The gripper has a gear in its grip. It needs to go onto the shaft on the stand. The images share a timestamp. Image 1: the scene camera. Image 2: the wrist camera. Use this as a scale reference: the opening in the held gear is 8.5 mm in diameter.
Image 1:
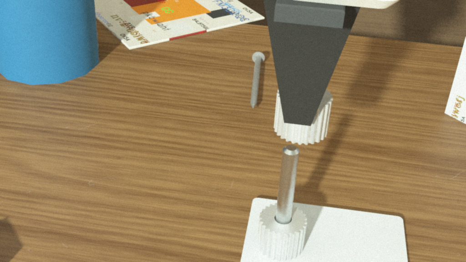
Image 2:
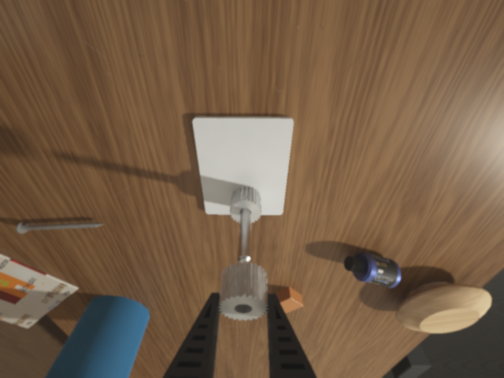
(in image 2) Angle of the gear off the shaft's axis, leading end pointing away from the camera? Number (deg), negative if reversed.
0
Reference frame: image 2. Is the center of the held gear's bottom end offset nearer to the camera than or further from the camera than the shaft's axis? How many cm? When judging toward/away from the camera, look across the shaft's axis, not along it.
nearer, 0.31 cm
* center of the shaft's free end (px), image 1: (291, 147)
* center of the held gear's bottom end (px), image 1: (300, 129)
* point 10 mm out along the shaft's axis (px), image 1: (293, 129)
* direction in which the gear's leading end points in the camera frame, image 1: [-0.04, 0.83, 0.56]
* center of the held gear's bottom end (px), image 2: (244, 275)
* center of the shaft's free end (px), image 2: (243, 261)
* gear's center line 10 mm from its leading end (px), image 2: (243, 293)
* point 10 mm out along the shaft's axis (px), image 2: (243, 277)
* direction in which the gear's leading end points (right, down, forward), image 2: [0.01, -0.58, 0.81]
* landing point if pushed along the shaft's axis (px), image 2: (244, 258)
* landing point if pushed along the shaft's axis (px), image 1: (298, 149)
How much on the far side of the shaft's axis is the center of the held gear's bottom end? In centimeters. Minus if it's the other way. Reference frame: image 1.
-0.07
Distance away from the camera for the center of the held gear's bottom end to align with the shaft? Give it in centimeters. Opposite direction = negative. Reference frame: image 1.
0.07
